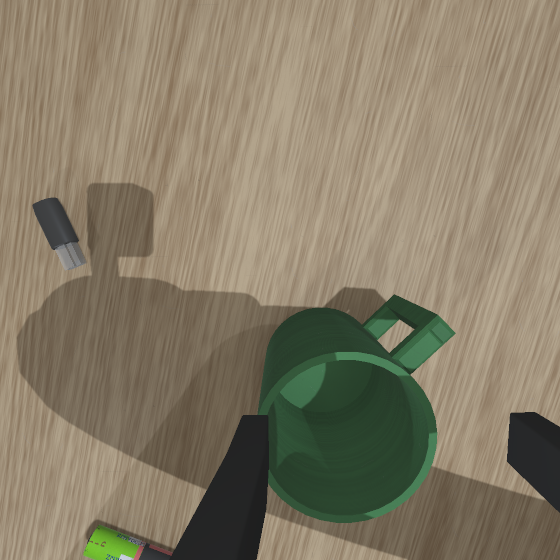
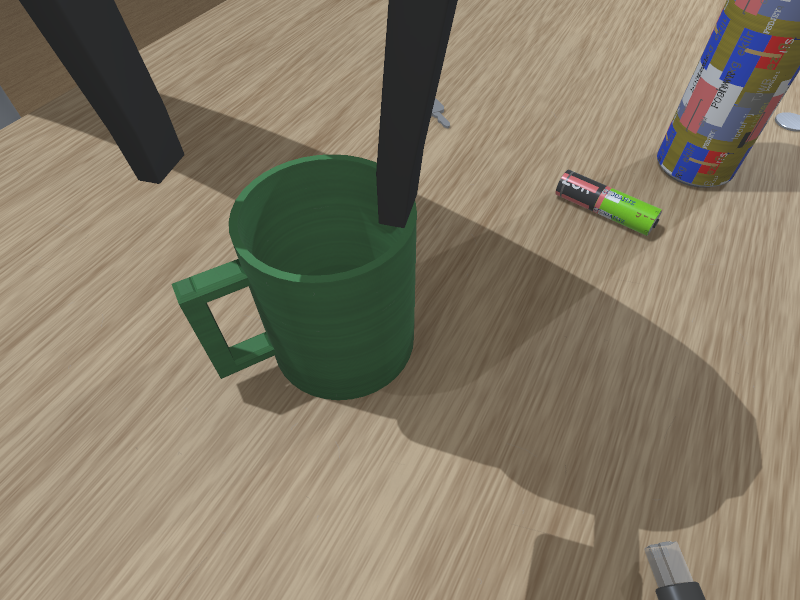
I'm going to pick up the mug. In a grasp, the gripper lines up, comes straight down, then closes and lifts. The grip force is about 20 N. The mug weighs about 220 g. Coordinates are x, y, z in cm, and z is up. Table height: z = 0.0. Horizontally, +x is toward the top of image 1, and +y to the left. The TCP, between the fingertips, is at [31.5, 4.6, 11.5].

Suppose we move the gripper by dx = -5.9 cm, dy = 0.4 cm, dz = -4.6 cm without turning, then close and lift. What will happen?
A finger catches its edge, and pushes it aside.

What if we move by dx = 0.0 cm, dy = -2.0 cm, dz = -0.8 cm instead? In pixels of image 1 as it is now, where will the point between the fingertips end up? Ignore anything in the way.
[433, 426]

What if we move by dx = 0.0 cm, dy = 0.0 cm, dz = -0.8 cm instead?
[381, 426]

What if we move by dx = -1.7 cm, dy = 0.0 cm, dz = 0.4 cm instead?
[390, 492]

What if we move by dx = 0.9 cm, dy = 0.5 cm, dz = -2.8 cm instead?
[356, 381]
